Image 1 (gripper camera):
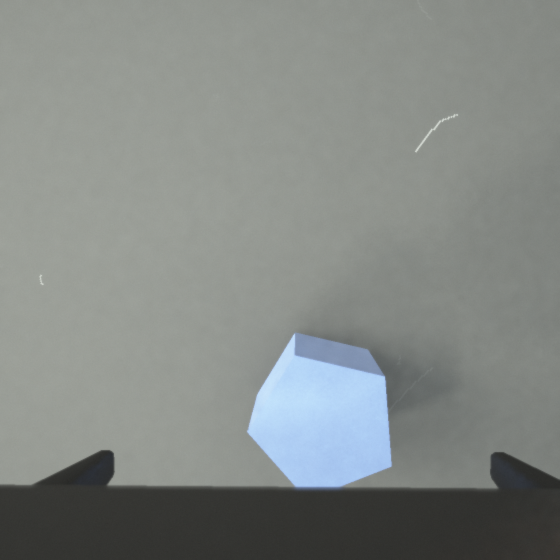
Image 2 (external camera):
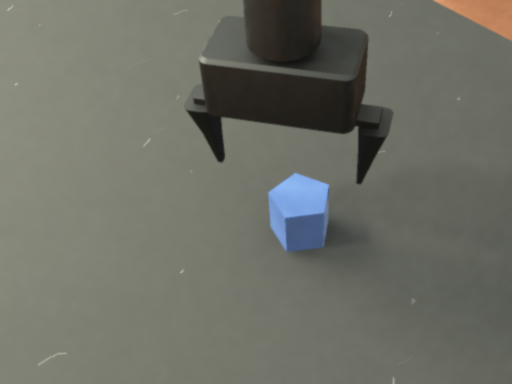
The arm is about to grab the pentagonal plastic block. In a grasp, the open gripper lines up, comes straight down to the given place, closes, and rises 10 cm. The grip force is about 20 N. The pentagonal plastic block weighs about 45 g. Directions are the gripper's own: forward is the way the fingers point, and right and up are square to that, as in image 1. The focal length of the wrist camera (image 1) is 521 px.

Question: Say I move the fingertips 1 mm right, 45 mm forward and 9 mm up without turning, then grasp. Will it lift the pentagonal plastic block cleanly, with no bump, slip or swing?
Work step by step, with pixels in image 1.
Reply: Open fingertips: (163, 381) and (444, 381)
Their height above the table: 18 mm
Way in: clear.
The fingers overlap it by 20 mm from their tips.
Width at the pads: 37 mm
Once gripped, the pads press on it about 20° from head-on.
Weight: about 45 g
Center of mass: (322, 406), 8 mm horizontally from the middle of where it's gripped
The pads can hold that.
Answer: Yes
